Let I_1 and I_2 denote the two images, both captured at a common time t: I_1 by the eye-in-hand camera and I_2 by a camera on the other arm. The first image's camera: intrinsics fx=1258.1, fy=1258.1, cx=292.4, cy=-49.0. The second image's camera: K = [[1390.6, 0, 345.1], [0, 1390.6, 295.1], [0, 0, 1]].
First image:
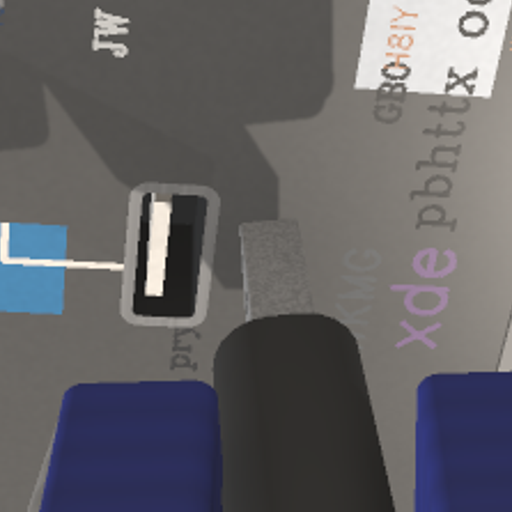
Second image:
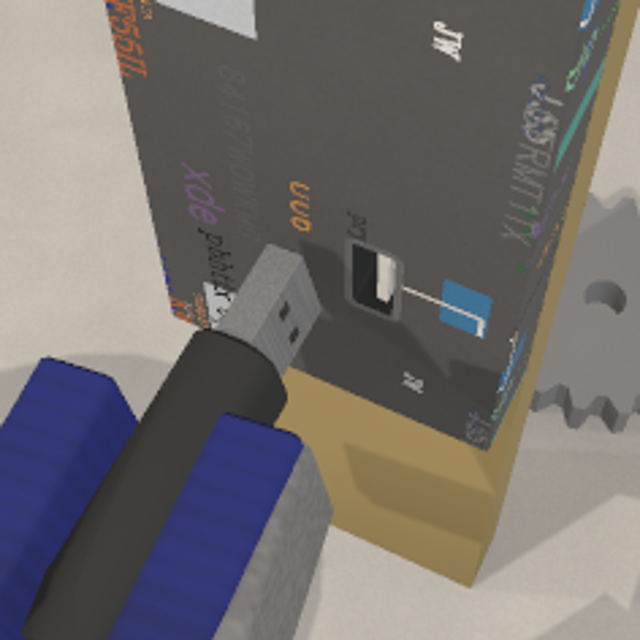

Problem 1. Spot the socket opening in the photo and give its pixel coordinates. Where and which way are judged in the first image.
[169, 257]
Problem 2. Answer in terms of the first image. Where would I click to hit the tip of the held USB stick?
[271, 282]
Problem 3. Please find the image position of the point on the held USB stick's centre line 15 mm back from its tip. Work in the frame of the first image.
[291, 421]
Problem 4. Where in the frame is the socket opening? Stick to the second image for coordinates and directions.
[373, 281]
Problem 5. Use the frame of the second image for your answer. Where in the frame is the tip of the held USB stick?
[296, 275]
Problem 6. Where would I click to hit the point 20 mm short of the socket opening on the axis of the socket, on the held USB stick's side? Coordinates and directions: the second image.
[292, 429]
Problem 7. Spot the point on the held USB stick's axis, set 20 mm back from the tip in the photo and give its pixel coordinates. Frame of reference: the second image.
[207, 425]
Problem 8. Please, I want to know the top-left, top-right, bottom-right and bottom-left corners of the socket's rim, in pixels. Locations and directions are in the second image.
[352, 242], [395, 260], [392, 317], [351, 300]
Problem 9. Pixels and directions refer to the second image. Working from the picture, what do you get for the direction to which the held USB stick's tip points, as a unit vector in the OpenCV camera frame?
[0.46, -0.80, 0.38]
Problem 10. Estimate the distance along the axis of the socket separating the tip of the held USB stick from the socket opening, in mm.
3
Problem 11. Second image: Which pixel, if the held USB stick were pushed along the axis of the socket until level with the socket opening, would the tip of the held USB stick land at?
[307, 256]
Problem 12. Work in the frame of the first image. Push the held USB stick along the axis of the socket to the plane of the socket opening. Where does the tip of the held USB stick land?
[270, 257]
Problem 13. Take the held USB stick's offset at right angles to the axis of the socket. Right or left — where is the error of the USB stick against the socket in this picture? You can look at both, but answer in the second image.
Left
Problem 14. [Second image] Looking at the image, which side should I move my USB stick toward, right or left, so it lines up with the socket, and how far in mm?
Right, 8 mm
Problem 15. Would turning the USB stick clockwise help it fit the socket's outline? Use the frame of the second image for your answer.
Yes.
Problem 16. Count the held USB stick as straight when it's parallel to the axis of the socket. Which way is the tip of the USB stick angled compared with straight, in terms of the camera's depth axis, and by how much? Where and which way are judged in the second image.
Toward the camera, 4.4°
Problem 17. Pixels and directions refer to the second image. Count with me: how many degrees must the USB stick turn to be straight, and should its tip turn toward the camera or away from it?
4.4 degrees, away from the camera.
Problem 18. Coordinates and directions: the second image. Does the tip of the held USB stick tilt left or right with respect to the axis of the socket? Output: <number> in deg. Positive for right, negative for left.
0.8
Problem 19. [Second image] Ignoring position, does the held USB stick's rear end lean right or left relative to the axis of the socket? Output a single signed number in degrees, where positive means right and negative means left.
-0.8
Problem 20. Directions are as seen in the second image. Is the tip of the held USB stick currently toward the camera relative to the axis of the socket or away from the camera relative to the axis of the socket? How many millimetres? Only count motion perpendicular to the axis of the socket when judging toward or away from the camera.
3 mm away
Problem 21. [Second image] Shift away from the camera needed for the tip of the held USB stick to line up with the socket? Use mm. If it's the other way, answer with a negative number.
-3
